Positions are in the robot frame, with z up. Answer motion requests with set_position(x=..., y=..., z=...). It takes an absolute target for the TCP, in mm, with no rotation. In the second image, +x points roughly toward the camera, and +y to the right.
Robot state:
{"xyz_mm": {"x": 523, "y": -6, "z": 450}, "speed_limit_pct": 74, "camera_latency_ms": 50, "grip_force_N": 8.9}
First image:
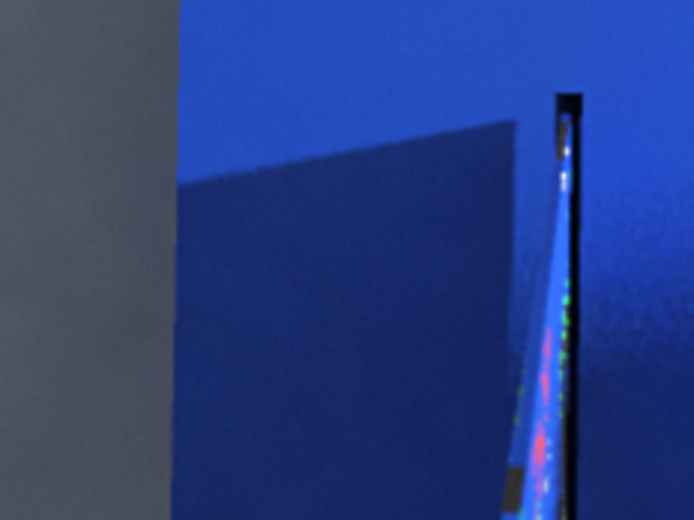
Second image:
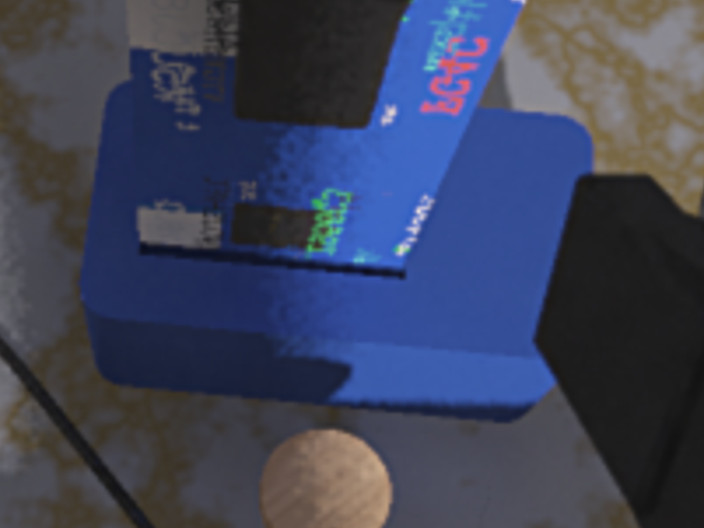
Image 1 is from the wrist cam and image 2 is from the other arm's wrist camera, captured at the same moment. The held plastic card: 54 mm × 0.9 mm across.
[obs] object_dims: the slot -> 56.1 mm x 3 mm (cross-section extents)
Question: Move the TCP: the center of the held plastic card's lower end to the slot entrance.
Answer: set_position(x=523, y=-5, z=447)
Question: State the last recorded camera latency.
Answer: 50 ms
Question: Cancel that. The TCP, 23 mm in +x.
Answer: set_position(x=546, y=-6, z=450)
